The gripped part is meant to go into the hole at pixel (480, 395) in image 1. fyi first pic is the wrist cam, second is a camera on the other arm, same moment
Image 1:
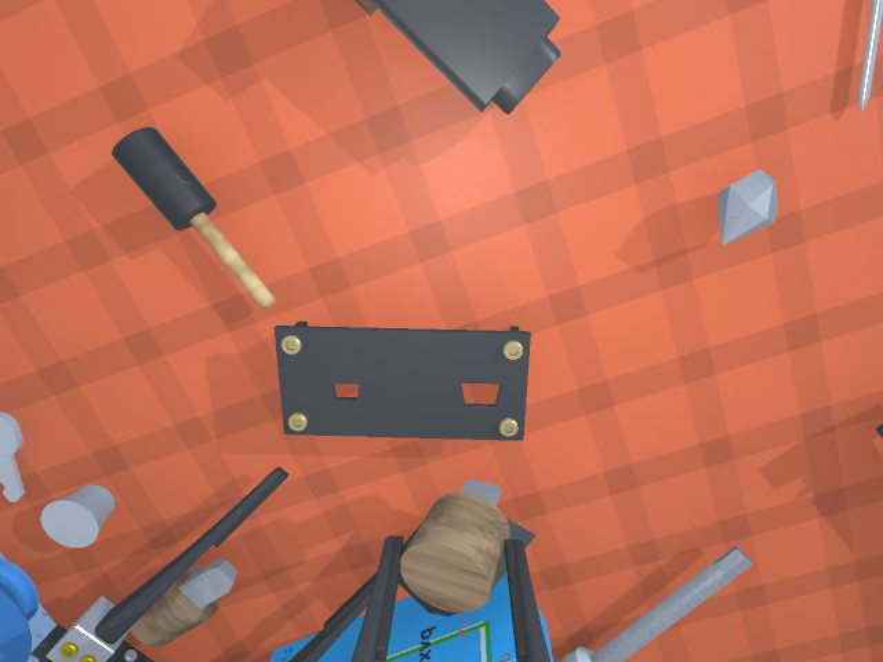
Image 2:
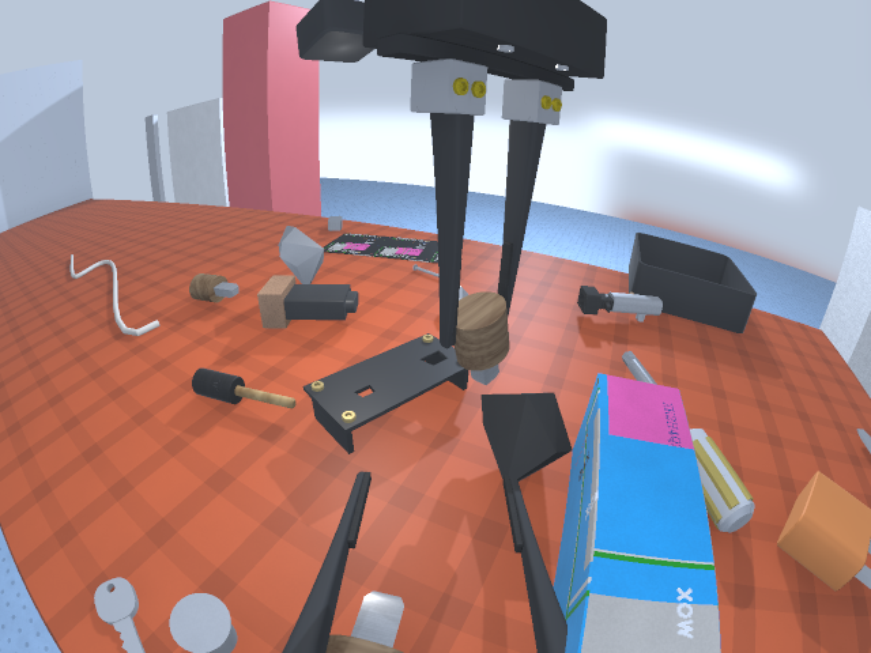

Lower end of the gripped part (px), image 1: [485, 489]
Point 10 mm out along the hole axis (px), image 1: [481, 408]
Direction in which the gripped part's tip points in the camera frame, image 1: [0.32, -0.29, 0.90]
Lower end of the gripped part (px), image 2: [487, 378]
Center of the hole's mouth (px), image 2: [435, 358]
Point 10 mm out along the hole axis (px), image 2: [435, 342]
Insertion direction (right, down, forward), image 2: [-0.04, 0.87, 0.48]
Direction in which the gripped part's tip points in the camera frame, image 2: [0.18, 0.74, 0.64]
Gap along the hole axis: 4.1 mm
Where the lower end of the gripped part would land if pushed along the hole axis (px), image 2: [486, 385]
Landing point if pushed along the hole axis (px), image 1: [485, 482]

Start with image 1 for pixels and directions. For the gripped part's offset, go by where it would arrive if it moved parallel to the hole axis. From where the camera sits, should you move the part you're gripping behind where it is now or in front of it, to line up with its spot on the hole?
In front

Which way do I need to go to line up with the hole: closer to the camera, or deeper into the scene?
Closer to the camera.

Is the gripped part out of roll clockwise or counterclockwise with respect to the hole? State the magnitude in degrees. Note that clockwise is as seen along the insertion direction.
Clockwise, 3.2 degrees

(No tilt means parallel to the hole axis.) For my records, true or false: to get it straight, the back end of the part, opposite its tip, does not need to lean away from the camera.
False

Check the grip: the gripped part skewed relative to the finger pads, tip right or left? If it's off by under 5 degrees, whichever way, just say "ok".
Right

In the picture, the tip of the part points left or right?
right

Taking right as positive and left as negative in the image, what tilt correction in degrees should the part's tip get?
-17.3°

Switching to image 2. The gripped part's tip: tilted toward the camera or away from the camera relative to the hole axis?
Away

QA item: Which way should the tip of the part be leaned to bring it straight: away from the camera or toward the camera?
The tip should be leaned 13.3° toward the camera.
